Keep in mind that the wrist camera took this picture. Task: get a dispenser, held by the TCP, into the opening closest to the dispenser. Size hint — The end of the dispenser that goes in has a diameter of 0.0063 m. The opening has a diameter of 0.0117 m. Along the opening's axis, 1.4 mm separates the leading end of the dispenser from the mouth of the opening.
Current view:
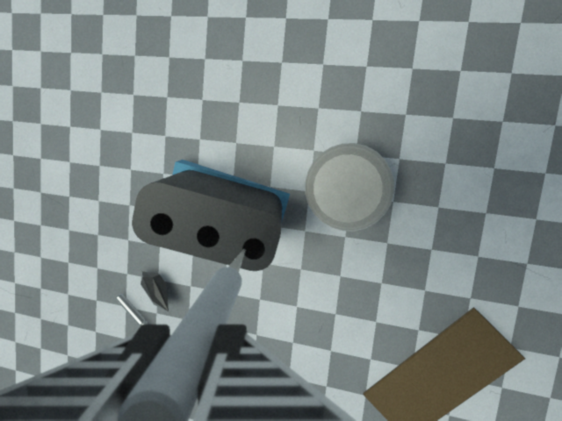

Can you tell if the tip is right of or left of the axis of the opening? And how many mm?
left, 4.6 mm

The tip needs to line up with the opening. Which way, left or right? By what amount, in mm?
right, 4.6 mm

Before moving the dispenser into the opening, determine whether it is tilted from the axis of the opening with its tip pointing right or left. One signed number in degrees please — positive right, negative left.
2

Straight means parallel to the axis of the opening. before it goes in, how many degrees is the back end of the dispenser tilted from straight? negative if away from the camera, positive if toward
+5°

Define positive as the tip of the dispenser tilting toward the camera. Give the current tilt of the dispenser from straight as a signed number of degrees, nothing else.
-5

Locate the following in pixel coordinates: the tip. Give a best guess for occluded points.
(244, 250)

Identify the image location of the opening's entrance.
(253, 248)

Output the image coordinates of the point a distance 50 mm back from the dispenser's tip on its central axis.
(228, 278)

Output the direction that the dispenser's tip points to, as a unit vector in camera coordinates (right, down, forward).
[0.00, -0.10, 1.00]

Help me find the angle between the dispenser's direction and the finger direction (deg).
8 degrees

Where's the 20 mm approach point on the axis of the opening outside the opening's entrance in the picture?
(250, 262)

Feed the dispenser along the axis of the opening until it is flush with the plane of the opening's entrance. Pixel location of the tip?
(244, 249)
